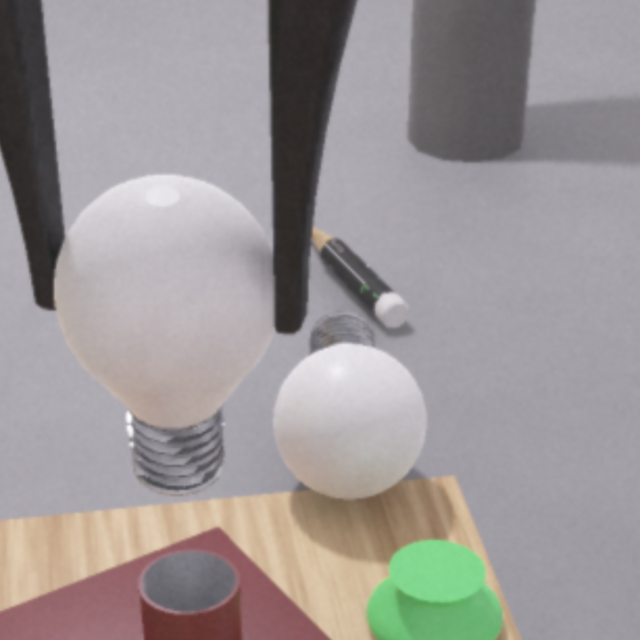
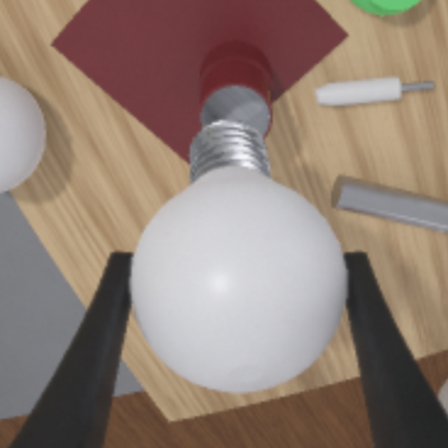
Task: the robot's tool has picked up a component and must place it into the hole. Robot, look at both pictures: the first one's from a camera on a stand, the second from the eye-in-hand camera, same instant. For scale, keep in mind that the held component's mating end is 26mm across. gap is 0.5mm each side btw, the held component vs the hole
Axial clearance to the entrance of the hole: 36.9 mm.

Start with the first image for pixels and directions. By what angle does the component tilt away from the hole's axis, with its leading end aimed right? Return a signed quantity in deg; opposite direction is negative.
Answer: -1
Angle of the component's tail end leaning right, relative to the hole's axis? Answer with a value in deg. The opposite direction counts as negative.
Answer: 1
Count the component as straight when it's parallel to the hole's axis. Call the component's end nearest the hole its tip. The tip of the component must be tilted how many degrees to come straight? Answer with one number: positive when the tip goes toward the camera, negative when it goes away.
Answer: +9°
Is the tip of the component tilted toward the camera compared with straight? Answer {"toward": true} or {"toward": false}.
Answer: {"toward": false}
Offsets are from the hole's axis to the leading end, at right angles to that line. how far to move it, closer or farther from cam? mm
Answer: closer, 5.5 mm
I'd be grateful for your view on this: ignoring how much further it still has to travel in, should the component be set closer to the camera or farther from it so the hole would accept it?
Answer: closer
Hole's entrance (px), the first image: (189, 580)
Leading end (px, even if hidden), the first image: (178, 465)
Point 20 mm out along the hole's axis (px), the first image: (185, 526)
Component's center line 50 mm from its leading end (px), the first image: (169, 320)
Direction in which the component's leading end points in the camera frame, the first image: [-0.02, 0.64, 0.77]
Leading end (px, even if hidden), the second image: (228, 150)
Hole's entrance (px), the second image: (235, 118)
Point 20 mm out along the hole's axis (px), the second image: (235, 141)
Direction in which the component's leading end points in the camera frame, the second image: [-0.06, -0.61, 0.79]
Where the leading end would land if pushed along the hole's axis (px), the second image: (229, 106)
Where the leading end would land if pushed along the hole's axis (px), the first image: (186, 569)
